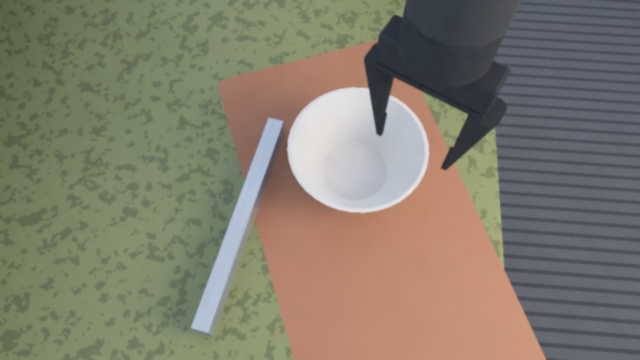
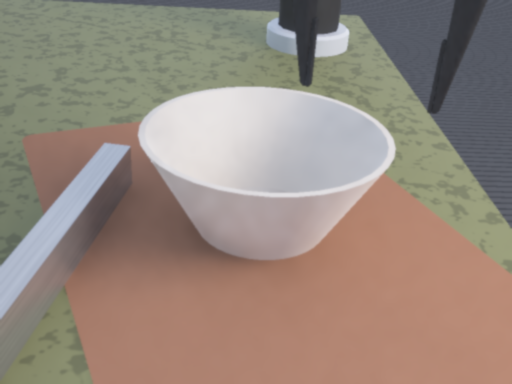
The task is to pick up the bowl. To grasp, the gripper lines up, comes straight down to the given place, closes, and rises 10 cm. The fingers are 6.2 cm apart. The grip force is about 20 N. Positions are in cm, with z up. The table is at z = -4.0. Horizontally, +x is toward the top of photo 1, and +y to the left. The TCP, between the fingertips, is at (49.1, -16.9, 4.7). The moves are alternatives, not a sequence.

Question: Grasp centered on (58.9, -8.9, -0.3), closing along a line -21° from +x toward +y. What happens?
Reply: A finger hits the bowl on the way in.

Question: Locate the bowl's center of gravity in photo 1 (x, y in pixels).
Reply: (356, 161)

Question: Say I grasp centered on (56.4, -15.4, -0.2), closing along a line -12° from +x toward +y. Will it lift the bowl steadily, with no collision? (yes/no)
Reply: no

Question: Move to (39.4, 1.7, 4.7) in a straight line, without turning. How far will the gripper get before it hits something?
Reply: All the way

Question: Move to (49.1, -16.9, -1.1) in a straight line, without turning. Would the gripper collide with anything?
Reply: No.
